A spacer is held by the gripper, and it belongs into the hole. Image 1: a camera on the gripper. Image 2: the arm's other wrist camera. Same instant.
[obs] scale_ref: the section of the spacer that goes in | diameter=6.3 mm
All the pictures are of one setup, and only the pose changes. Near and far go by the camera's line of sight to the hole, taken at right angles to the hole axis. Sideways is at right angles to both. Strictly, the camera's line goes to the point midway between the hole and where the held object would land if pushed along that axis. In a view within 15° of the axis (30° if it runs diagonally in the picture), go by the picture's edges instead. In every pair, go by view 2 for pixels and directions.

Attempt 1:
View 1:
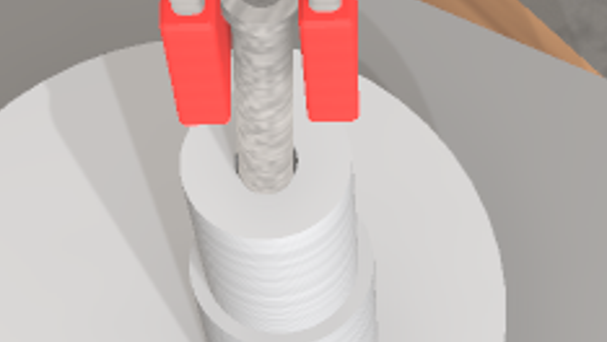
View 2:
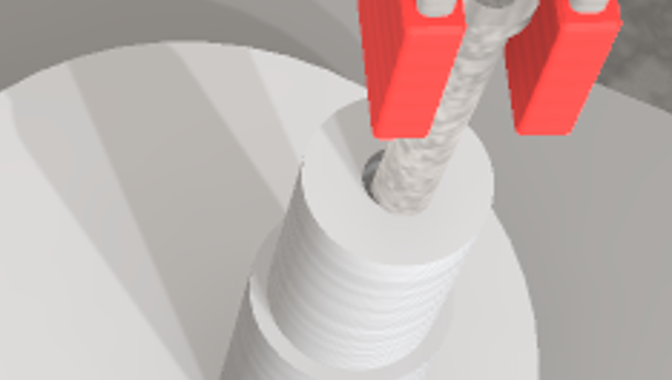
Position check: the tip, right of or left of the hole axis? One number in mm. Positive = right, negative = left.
0.8
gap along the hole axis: 1.0 mm

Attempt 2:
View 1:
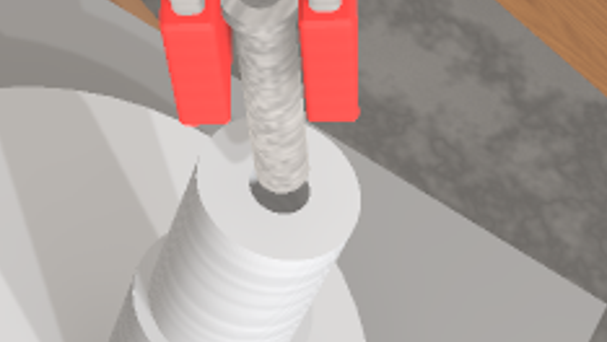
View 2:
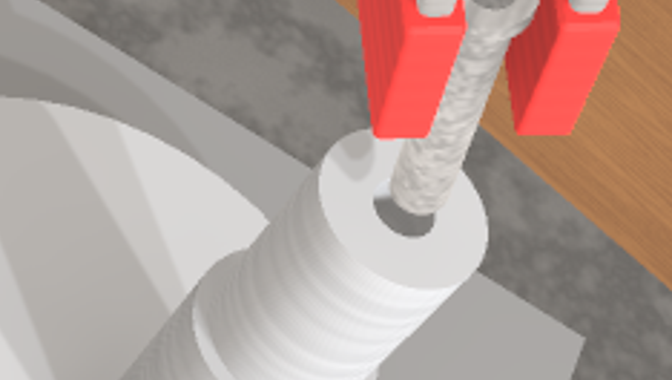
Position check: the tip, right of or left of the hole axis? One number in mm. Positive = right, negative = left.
-0.2
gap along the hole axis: 4.8 mm

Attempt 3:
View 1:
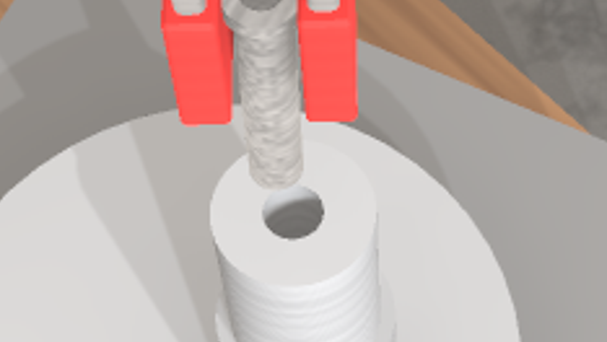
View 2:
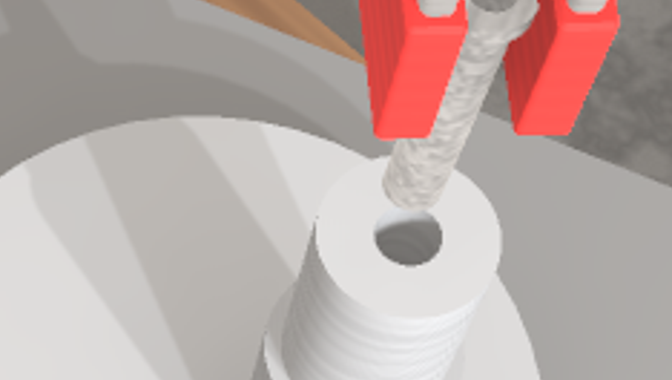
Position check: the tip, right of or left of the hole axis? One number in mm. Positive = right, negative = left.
-1.5
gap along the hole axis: 9.8 mm

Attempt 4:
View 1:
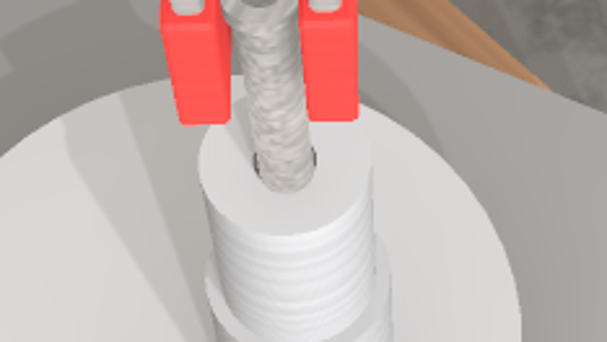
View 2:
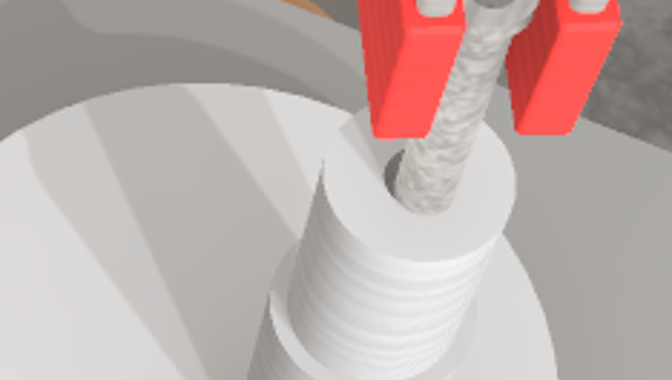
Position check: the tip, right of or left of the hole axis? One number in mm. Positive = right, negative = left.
0.9
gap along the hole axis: 0.5 mm

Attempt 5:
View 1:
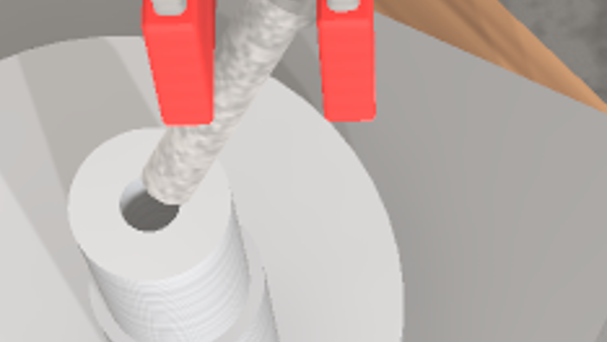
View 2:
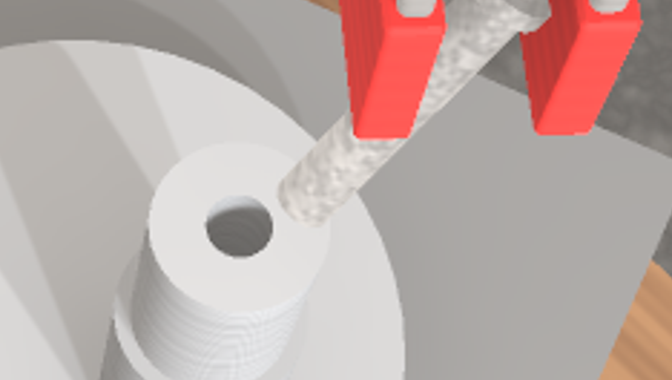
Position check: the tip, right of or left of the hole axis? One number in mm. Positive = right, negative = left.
5.4
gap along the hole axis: 16.2 mm

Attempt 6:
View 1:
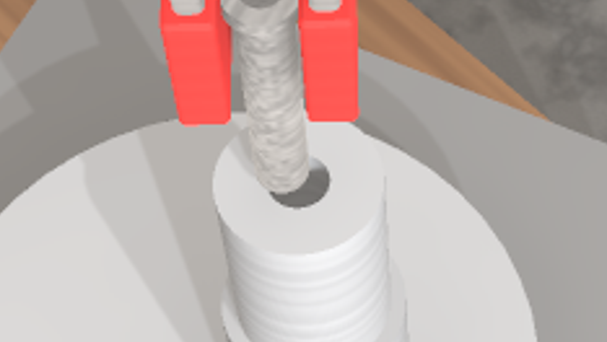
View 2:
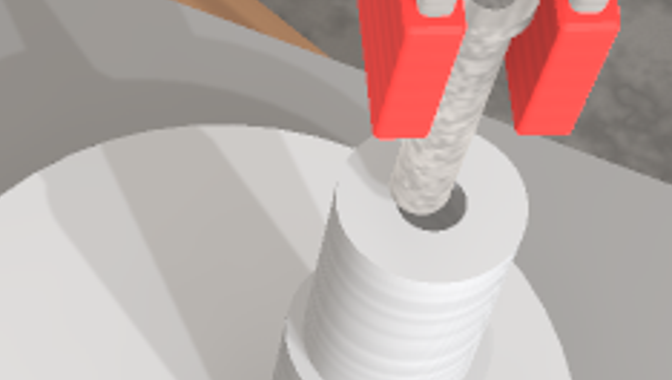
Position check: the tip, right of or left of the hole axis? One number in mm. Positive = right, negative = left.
-1.6
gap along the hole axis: 2.5 mm
